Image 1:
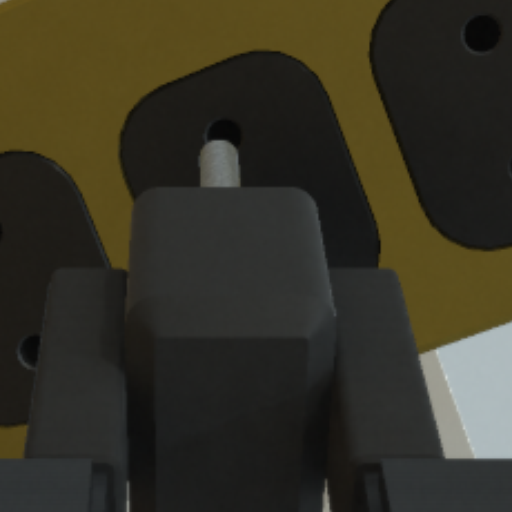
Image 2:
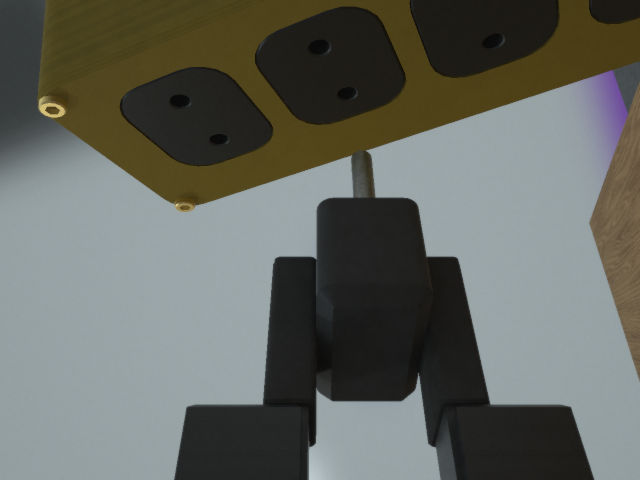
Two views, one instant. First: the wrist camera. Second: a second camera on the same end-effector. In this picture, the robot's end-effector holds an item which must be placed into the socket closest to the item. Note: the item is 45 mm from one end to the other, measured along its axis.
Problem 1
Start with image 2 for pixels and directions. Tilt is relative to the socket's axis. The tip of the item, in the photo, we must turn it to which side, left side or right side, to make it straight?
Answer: left
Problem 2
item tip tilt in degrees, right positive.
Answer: 4
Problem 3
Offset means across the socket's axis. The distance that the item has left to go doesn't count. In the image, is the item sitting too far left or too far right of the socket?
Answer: Right
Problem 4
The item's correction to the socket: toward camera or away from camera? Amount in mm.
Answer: Toward camera, 0.9 mm.
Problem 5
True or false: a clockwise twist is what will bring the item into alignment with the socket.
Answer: False
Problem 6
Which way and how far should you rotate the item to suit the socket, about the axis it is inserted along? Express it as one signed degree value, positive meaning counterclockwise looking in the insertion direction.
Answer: +23°
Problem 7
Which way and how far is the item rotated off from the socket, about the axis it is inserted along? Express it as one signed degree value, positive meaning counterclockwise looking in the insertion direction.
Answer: -23°
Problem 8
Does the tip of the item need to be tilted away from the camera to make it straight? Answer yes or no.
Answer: no
